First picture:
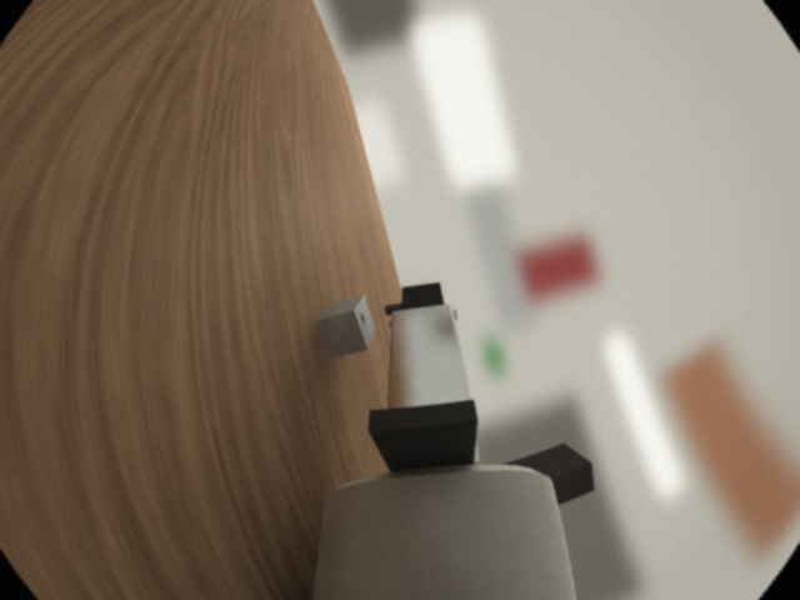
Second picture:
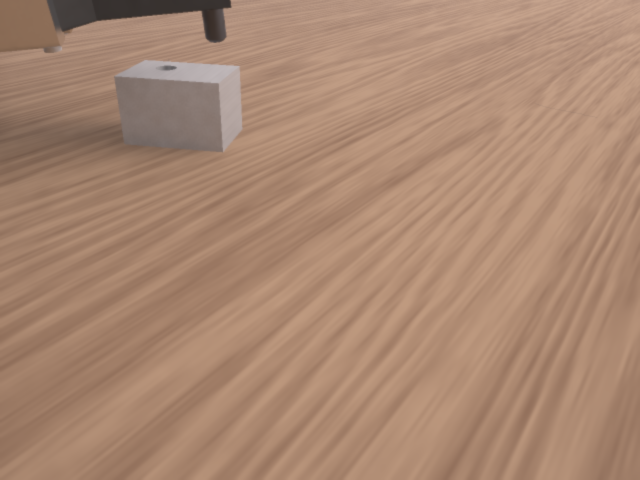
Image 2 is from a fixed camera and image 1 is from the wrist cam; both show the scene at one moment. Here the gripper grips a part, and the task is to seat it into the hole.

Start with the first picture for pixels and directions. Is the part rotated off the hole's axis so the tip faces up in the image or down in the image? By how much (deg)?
up, 8 degrees
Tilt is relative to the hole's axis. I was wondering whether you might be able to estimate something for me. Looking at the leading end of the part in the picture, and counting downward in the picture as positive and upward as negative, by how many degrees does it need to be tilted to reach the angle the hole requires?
+8°
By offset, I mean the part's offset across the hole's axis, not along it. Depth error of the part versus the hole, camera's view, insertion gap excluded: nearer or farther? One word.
farther
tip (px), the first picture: (385, 310)
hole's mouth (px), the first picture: (362, 319)
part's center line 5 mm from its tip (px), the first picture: (393, 309)
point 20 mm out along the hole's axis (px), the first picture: (396, 310)
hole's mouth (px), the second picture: (166, 68)
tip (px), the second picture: (216, 40)
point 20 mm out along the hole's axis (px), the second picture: (159, 3)
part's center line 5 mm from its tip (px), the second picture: (214, 24)
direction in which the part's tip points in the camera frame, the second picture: [0.03, 0.80, 0.60]
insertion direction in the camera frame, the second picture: [-0.03, 0.87, 0.49]
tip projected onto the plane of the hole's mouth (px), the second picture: (218, 74)
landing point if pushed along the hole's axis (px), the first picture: (369, 314)
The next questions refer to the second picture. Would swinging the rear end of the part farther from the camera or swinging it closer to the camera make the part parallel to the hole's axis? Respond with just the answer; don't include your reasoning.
farther
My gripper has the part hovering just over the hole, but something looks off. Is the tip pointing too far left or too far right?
Too far right.
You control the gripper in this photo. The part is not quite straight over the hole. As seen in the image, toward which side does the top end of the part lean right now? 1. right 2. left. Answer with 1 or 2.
2
